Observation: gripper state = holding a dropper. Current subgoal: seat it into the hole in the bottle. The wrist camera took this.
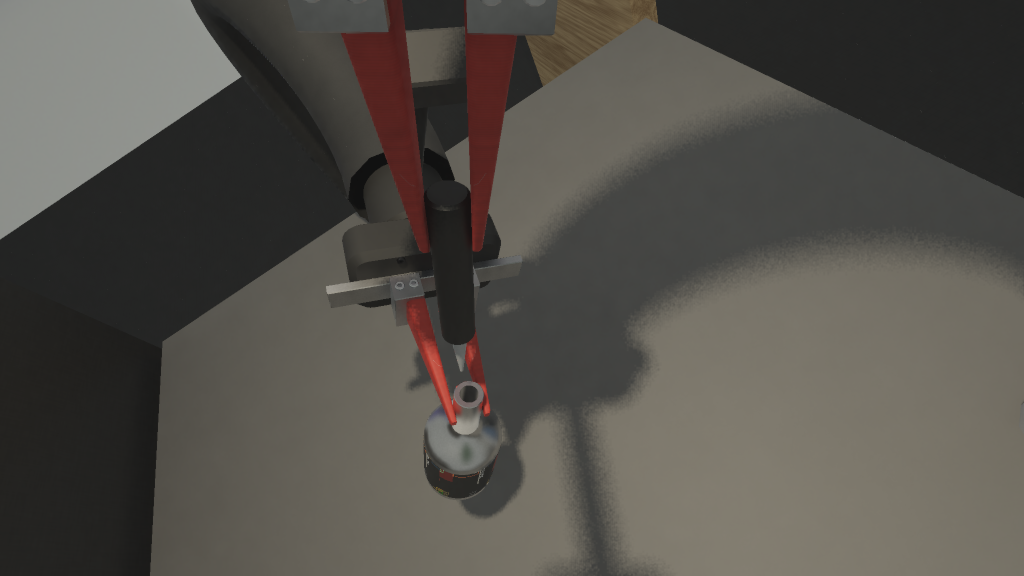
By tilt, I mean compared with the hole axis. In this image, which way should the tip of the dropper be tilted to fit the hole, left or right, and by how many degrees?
Left, 5 degrees
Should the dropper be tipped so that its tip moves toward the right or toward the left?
Its tip should move toward the left.
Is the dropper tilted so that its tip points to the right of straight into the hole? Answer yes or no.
yes
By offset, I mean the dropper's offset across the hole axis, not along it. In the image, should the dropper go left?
No
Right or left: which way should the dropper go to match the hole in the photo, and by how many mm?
Right, 5.0 mm
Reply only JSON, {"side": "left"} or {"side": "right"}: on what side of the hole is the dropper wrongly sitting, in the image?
{"side": "left"}
